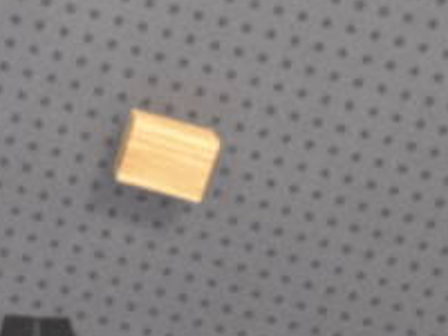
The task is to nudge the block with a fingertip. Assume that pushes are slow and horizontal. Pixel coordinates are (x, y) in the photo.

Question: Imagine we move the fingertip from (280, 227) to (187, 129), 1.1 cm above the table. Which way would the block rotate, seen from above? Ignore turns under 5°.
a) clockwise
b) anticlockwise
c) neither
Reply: b
